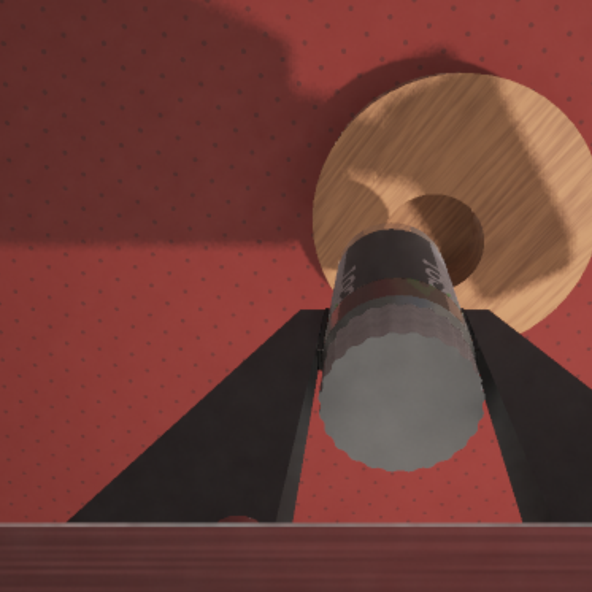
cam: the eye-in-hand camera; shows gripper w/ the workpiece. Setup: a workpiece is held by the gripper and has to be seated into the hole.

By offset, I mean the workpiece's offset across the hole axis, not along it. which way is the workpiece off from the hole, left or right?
left

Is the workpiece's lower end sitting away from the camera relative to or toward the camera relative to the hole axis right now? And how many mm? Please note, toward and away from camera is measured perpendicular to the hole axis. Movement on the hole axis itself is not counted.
toward, 5.7 mm

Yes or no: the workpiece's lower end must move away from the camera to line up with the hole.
yes

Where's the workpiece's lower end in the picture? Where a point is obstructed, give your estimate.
x=390, y=271

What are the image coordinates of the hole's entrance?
x=432, y=244

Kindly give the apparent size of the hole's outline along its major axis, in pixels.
104 px

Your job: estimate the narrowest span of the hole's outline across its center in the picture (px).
97 px

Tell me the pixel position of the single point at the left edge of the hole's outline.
x=381, y=254

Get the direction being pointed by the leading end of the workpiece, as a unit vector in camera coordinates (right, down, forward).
[0.00, -0.35, 0.94]

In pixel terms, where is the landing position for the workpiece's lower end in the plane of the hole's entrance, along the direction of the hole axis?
x=388, y=239
